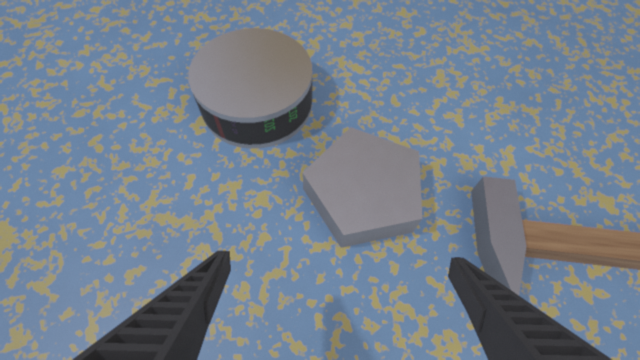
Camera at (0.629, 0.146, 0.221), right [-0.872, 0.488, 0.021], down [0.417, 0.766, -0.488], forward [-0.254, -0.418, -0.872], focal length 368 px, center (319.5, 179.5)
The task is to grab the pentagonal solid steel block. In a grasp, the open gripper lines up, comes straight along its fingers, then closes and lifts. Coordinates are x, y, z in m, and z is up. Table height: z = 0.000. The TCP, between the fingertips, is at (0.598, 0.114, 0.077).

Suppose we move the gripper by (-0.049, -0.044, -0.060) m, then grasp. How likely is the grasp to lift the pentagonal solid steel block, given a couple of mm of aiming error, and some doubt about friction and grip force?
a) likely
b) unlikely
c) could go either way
c

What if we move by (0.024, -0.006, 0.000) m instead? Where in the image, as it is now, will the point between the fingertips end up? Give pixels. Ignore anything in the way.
(278, 279)

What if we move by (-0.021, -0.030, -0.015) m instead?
(344, 198)
